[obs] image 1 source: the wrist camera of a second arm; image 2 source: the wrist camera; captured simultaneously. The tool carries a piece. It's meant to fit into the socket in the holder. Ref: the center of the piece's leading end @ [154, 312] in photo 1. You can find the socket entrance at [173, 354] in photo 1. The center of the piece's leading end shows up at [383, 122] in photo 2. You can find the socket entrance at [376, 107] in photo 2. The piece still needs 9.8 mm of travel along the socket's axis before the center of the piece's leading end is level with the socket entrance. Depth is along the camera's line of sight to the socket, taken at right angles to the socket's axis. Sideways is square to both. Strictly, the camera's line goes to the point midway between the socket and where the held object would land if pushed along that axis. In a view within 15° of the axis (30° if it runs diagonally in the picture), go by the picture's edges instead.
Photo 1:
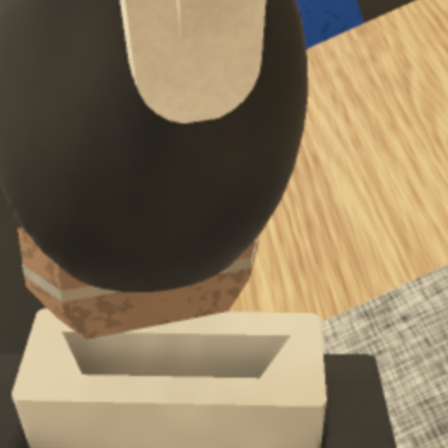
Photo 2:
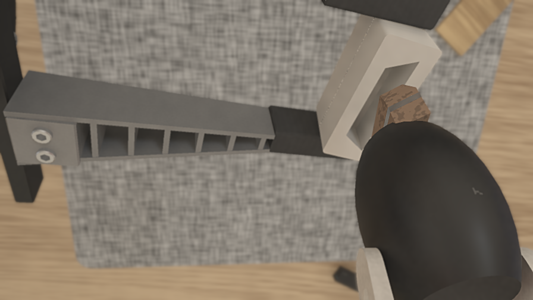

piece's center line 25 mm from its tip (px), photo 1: [151, 141]
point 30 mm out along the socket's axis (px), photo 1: [157, 182]
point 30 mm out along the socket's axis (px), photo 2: [405, 184]
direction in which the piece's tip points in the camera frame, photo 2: [-0.08, -0.72, 0.69]
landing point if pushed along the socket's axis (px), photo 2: [375, 101]
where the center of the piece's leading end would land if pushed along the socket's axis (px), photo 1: [159, 361]

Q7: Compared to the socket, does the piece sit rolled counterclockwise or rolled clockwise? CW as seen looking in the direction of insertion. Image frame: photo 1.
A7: counterclockwise

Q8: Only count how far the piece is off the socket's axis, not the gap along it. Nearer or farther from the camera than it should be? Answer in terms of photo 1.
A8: nearer

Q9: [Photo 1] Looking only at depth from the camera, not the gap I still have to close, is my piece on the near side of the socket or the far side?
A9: It's on the near side.

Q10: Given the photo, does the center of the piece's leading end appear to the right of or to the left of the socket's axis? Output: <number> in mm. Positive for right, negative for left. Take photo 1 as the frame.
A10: -1.9

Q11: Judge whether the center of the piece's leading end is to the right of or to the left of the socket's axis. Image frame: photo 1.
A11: left

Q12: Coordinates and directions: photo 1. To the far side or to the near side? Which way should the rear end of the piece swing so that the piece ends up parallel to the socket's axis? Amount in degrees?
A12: near side, 5 degrees

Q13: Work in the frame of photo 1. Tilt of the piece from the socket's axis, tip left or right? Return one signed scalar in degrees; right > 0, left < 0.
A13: -4

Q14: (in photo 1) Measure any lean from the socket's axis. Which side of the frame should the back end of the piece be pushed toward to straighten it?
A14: Left
